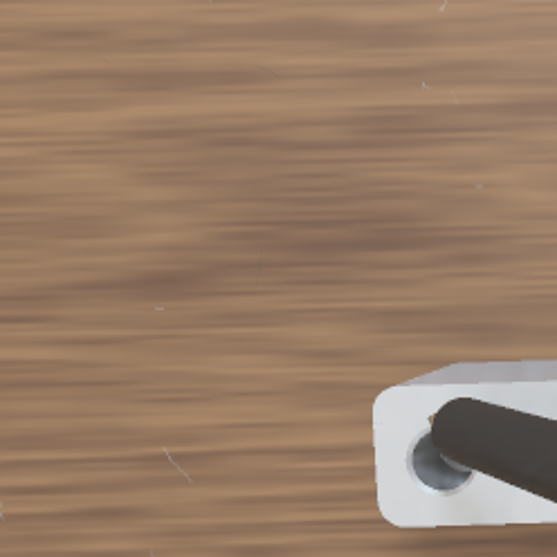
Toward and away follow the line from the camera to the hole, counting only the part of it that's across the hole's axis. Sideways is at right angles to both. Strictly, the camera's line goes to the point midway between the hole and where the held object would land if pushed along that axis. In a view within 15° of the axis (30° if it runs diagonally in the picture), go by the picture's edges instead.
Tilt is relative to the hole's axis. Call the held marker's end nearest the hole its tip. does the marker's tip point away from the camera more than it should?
yes
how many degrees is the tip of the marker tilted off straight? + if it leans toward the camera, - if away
-28°
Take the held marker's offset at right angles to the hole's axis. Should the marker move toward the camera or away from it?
away
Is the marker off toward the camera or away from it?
toward
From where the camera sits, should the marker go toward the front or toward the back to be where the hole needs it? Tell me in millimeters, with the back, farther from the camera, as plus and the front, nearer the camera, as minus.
+6.0 mm
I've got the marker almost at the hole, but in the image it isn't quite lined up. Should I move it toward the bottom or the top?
bottom
